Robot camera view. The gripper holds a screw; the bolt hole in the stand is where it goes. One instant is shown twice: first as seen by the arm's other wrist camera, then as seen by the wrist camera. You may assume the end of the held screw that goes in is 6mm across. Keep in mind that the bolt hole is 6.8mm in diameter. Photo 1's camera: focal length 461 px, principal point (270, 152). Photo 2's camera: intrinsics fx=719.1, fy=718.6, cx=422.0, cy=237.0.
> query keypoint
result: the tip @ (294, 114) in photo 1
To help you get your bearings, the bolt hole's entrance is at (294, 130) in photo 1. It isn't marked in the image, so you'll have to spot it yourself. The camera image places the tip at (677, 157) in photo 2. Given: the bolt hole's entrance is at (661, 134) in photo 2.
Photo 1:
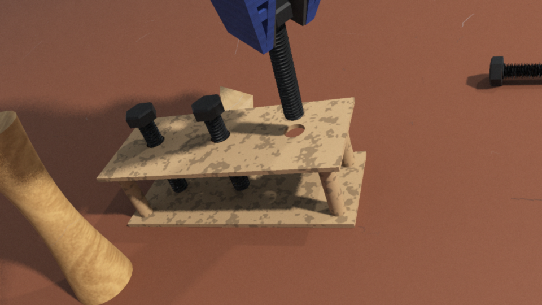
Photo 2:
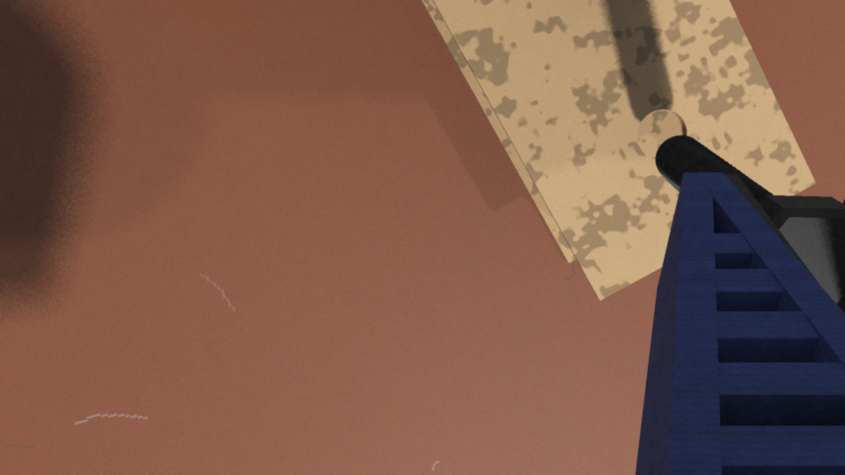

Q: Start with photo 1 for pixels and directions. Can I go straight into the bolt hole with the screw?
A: Not yet. Tilt the screw's tail end 3° left and 8° farther from the camera, pivoting on its tip. Shift the screw 1.5 mm left and 2.0 mm farther from the camera. Then push it straight in.
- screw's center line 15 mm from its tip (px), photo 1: (284, 73)
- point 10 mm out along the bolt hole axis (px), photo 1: (285, 103)
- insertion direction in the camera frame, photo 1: [0.28, 0.76, 0.58]
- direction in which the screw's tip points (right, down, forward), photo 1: [0.21, 0.69, 0.69]
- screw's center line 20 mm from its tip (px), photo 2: (735, 205)
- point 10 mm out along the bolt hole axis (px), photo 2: (688, 139)
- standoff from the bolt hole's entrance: 6.7 mm
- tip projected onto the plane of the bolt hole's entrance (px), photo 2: (660, 152)
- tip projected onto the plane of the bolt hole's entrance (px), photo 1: (299, 132)
